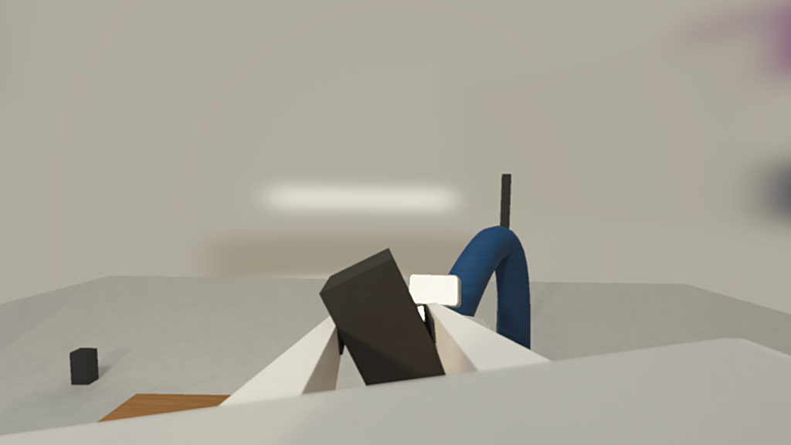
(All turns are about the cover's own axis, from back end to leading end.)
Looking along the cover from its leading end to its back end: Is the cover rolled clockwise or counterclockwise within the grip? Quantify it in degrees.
20 deg clockwise
